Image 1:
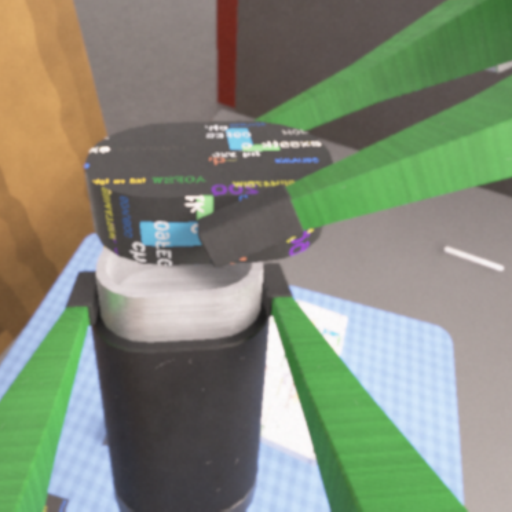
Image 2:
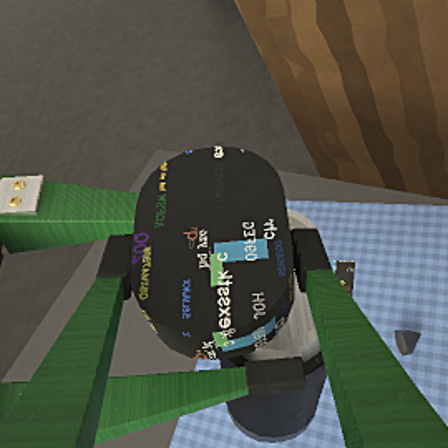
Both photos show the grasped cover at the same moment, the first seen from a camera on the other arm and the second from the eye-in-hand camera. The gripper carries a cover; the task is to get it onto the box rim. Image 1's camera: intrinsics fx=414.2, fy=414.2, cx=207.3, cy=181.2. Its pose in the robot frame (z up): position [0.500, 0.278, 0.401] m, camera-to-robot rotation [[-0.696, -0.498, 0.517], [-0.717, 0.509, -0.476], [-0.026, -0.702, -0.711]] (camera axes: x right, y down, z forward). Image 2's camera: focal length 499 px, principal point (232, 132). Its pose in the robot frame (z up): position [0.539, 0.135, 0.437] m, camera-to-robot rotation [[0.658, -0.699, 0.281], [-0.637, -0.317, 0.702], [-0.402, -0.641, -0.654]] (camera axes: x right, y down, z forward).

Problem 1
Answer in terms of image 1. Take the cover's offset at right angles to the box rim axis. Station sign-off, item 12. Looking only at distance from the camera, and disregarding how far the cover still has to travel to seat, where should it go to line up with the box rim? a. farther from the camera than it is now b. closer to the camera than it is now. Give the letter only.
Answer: a

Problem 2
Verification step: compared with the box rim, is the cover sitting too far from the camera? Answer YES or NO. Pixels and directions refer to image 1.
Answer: NO

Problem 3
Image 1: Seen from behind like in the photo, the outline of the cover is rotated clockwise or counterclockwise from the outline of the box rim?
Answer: clockwise

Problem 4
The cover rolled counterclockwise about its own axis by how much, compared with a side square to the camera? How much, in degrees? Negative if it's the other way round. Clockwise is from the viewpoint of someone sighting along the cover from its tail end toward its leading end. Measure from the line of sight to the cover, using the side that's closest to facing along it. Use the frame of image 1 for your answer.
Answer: 2

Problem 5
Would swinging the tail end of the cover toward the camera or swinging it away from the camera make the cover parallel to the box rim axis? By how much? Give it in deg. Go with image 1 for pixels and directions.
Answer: away, 4 deg

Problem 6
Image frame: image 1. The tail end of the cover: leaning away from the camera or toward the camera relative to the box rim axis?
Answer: toward
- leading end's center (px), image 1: (209, 212)
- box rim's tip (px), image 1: (180, 258)
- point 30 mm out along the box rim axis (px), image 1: (178, 173)
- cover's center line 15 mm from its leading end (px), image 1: (208, 160)
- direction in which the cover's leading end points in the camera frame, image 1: [0.01, 0.88, 0.47]
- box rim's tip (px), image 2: (274, 270)
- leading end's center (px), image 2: (218, 258)
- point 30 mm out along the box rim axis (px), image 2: (277, 223)
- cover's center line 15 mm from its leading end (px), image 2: (211, 230)
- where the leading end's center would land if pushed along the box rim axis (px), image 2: (222, 297)
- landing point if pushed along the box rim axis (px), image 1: (208, 293)

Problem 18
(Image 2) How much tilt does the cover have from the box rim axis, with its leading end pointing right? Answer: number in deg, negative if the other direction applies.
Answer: 5
